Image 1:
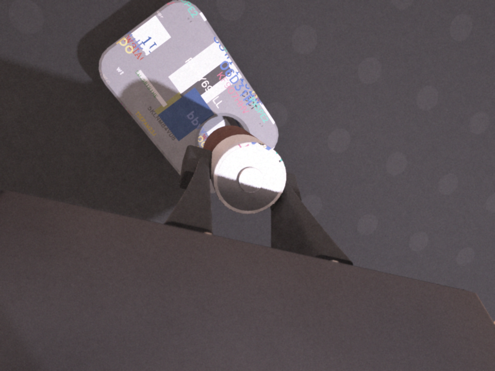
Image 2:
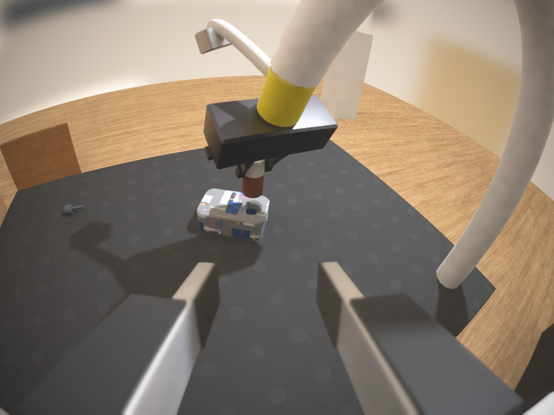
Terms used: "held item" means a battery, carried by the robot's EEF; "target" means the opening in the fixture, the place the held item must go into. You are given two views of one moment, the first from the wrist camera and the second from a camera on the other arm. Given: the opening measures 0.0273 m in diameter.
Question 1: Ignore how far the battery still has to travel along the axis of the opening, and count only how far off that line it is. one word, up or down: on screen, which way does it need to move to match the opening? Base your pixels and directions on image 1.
up

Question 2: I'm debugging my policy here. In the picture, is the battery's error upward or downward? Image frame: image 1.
Downward

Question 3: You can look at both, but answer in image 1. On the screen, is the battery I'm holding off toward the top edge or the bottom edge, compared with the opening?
bottom
